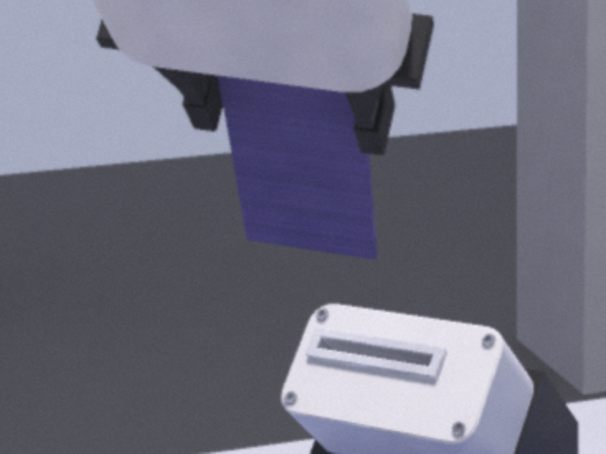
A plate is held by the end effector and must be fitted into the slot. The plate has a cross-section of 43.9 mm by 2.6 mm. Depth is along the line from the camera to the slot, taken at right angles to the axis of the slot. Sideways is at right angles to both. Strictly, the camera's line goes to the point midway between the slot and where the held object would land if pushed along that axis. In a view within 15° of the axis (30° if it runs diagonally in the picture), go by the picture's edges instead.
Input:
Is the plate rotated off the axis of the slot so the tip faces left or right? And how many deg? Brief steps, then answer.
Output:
Tip at [311, 247]
50 mm back along its center line: [298, 146]
If it were straight, that would be at [246, 167]
The difference has a component of 53.8 px right
At about 3.27 px/mm, that's 53.8 / 3.27 = 16.5 mm
Its rear end leans asin(16.5 / 50) = 19° that way, so its tip points left
Answer: 19 degrees left
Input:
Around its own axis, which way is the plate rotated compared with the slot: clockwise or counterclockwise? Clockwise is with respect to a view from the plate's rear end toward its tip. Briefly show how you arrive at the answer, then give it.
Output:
Across its tip, its midline runs from [247, 237] to [376, 257]
Matched to the slot, that would run from [251, 229] to [373, 264]
So it's rolled about 9° counterclockwise
Answer: counterclockwise
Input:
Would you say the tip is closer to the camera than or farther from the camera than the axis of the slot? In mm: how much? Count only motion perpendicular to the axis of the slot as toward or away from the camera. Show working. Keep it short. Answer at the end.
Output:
Tip at [311, 247], slot at [373, 351]
Gap along the axis ≈ 59.7 mm
Pushed straight in, it lands at [378, 328]
Its miss has a component of 14.2 px farther from the camera
Scale that way ≈ 2.29 px/mm
Offset = 14.2 / 2.29 = 6.2 mm
Answer: 6.2 mm farther
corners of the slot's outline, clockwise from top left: [320, 336], [432, 354], [428, 366], [316, 347]
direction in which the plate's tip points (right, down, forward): [0.08, 0.59, 0.81]
